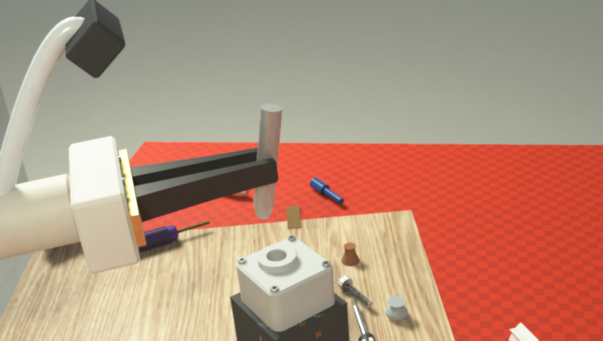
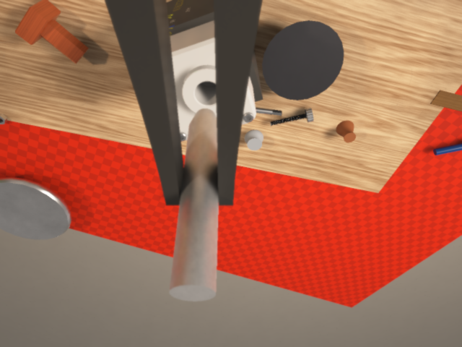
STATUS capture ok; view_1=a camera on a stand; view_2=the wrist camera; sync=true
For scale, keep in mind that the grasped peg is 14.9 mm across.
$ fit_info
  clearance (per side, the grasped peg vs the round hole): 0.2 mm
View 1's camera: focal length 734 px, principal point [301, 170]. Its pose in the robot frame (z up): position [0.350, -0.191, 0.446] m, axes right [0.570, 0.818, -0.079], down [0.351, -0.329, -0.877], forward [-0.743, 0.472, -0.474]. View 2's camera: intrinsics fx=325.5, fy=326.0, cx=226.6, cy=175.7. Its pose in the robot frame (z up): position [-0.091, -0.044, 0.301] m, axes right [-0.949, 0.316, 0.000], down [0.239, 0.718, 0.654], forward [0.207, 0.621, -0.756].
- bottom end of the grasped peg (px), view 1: [262, 216]
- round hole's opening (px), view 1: [276, 255]
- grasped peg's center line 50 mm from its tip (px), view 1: [267, 154]
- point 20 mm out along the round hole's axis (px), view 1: [274, 233]
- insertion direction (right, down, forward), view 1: [0.08, 0.88, 0.47]
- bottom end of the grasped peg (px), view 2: [205, 116]
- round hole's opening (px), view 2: [207, 94]
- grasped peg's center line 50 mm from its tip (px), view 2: [199, 201]
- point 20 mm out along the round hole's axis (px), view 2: [206, 111]
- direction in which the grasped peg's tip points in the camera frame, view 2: [0.01, -0.78, 0.63]
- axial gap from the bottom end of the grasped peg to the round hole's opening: 36 mm
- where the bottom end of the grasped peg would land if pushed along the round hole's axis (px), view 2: [208, 83]
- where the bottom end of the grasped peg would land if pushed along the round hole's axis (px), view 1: [267, 256]

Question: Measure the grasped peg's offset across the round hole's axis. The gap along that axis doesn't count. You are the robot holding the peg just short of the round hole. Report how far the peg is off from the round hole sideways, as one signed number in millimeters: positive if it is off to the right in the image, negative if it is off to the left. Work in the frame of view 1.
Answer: -7 mm

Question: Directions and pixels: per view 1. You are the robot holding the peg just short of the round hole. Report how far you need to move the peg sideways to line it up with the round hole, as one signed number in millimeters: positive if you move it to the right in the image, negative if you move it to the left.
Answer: +7 mm

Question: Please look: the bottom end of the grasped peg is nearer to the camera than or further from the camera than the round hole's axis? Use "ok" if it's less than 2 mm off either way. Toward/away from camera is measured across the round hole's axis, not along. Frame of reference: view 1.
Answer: ok

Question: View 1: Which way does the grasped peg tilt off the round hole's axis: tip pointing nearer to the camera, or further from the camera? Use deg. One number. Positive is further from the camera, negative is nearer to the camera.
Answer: -1.5

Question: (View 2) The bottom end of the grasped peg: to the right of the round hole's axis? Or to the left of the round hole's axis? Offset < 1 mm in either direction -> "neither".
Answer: neither
